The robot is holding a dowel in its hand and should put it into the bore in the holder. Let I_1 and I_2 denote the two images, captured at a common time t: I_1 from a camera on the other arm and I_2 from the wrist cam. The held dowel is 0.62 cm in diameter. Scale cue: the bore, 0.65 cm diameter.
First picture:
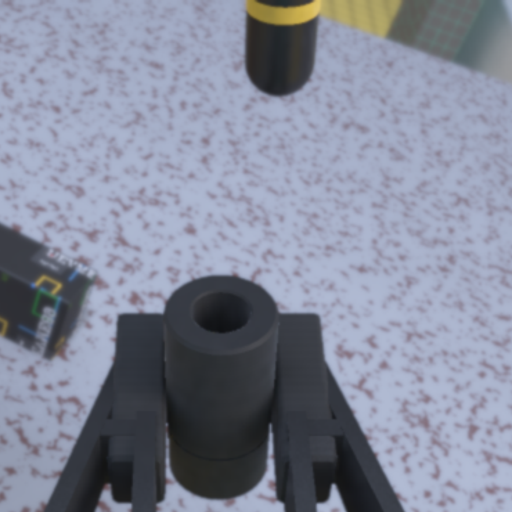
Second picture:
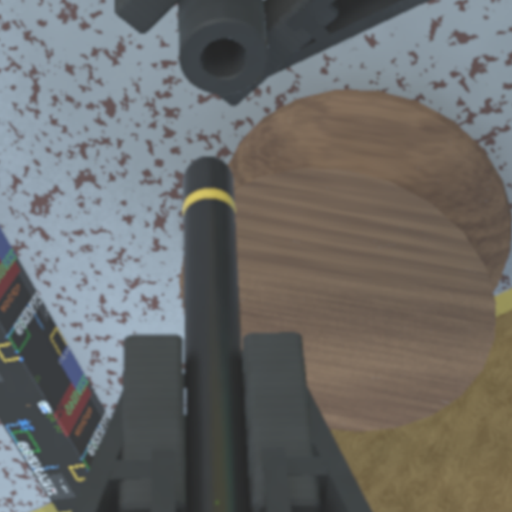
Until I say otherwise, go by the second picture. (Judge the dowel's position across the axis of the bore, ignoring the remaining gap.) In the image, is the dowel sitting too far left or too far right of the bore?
Left
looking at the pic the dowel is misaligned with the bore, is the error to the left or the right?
to the left
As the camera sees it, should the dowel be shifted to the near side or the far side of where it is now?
the far side
